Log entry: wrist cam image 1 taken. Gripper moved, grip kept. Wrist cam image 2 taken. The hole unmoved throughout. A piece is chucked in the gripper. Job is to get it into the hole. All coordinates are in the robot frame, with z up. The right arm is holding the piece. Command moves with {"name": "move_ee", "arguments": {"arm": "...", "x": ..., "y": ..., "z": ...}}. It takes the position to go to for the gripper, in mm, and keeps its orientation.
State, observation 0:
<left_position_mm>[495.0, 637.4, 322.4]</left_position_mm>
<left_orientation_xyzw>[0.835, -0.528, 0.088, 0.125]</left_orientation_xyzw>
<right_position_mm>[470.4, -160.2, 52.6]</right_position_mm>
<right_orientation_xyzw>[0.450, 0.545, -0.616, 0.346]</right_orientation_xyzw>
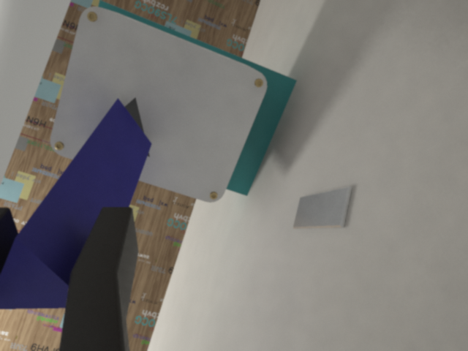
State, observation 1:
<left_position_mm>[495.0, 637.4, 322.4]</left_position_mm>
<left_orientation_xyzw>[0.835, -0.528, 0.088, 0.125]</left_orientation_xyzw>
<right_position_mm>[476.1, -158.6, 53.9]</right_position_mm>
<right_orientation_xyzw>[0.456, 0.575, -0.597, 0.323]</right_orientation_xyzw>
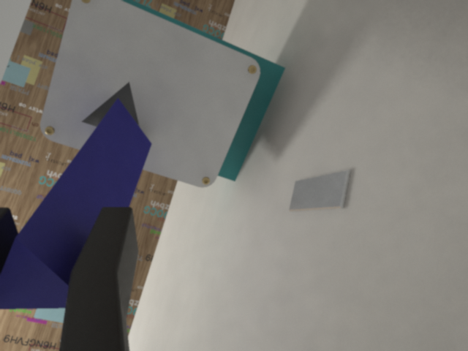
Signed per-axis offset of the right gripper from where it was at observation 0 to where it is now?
[5.7, 1.6, 1.3]
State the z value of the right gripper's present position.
53.9
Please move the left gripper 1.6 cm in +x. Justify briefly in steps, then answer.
Now at [495.0, 637.4, 322.4]
Move by [16.0, 0.0, 0.0]
x: 495.0 + 16.0 = 511.0
y: 637.4 + 0.0 = 637.4
z: 322.4 + 0.0 = 322.4
Answer: {"name": "move_ee", "arguments": {"arm": "left", "x": 511.0, "y": 637.4, "z": 322.4}}
